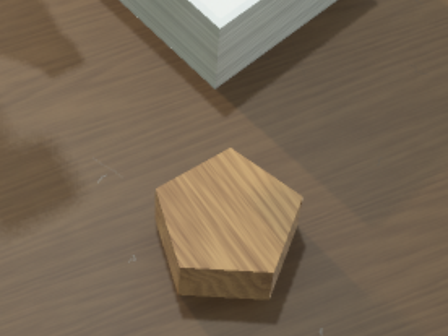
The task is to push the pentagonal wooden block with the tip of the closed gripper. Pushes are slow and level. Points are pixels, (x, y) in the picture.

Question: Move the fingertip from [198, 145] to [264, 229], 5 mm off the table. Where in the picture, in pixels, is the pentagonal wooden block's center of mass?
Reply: [226, 228]

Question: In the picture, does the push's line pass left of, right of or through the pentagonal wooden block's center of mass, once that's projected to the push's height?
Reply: Right of it

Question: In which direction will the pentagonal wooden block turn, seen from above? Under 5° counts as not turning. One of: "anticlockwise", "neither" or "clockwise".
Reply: clockwise
